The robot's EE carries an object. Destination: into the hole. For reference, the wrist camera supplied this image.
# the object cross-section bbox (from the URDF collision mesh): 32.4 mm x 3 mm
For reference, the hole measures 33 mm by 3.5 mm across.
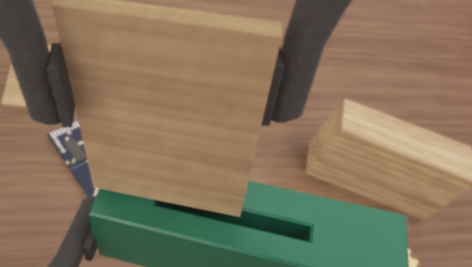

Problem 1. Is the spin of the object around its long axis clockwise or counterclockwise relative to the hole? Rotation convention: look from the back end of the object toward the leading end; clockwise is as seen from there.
counterclockwise

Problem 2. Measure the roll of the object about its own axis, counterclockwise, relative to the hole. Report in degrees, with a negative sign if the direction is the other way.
+2

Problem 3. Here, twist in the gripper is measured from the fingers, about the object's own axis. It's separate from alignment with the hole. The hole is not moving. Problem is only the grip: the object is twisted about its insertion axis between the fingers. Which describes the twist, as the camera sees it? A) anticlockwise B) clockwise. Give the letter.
B

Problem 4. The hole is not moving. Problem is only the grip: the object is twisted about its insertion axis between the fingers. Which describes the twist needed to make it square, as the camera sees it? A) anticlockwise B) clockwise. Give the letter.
A
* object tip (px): (166, 196)
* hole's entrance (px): (231, 214)
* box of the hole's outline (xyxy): [154, 189, 311, 240]
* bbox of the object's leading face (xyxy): [93, 176, 241, 217]
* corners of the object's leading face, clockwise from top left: (97, 176), (241, 204), (239, 217), (93, 187)
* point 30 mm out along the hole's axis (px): (248, 129)
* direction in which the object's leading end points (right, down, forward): [0.02, 0.66, 0.75]

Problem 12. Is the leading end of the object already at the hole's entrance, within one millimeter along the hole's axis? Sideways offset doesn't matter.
yes
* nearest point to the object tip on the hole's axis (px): (231, 213)
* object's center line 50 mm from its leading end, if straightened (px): (164, 20)
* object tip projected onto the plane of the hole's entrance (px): (166, 196)
